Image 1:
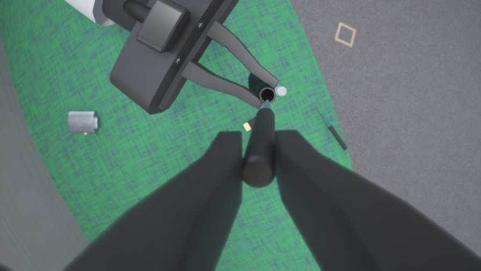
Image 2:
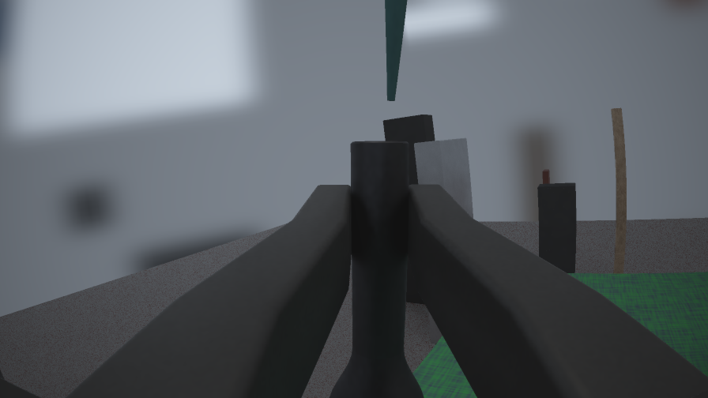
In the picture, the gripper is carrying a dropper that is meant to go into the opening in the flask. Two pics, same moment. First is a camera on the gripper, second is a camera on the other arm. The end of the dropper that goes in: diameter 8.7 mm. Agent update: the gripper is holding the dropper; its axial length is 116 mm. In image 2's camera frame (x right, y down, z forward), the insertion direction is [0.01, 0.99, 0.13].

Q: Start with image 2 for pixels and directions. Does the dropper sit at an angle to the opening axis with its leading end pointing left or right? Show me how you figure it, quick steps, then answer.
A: Leading end at (390, 100)
10 mm back along its center line: (393, 57)
If it were straight, that would be at (390, 57)
The difference has a component of 3.1 px right
At about 4.44 px/mm, that's 3.1 / 4.44 = 0.7 mm
Its rear end leans asin(0.7 / 10) = 4° that way, so its leading end points left
Answer: left
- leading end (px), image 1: (267, 100)
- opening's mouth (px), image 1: (267, 95)
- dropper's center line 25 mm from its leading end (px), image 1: (266, 107)
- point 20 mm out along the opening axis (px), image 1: (270, 99)
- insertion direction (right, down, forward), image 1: [0.02, -0.30, 0.95]
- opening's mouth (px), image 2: (379, 141)
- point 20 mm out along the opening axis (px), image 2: (378, 53)
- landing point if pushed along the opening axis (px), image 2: (391, 141)
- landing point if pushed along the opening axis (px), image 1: (266, 98)
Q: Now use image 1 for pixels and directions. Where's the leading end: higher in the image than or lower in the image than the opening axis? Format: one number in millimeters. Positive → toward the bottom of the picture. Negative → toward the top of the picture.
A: 2.6
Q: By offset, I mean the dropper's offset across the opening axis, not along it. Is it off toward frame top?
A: No
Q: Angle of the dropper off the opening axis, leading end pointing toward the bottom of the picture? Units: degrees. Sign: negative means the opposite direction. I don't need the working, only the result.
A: 0
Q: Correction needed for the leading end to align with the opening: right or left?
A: right
